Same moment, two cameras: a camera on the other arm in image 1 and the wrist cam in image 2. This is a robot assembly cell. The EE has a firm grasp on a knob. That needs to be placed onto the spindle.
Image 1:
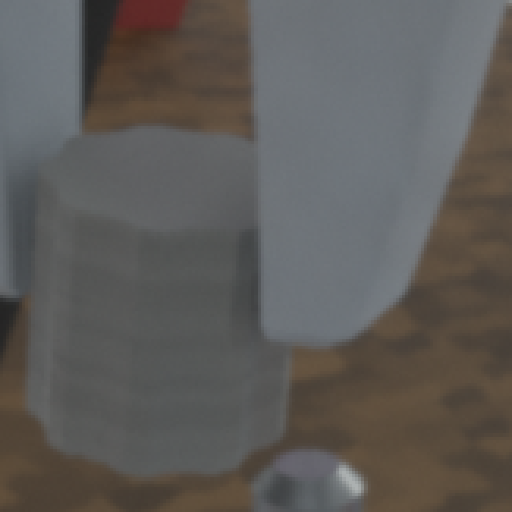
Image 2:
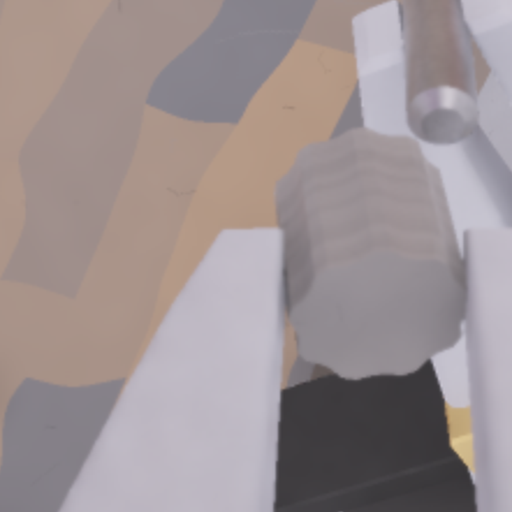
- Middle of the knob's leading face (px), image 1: (156, 412)
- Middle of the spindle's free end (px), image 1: (307, 464)
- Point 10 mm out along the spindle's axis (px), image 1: (307, 324)
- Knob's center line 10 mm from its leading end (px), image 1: (167, 276)
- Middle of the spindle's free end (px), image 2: (443, 125)
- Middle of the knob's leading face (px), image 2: (357, 189)
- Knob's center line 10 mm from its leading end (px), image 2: (370, 262)
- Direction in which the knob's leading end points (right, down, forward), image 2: [-0.13, -0.56, 0.82]
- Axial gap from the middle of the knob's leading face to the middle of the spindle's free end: 4.2 mm
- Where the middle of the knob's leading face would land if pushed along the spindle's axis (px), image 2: (358, 163)
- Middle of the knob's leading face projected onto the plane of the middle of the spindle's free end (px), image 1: (157, 470)

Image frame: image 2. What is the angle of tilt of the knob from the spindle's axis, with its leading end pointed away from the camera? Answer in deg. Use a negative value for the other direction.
-3

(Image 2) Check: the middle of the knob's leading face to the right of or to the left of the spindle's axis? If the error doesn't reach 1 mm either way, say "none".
Left

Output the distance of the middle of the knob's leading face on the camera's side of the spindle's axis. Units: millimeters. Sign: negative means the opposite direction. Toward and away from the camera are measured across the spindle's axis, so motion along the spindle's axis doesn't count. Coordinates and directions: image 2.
-4.7

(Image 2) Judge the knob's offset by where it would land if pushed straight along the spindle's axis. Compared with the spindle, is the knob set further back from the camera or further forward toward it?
Further back

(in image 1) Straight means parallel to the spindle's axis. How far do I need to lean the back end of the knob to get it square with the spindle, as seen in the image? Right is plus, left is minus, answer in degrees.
-5°

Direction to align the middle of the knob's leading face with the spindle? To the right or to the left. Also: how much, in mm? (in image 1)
Right, 10.0 mm

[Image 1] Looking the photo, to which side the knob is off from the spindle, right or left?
Left
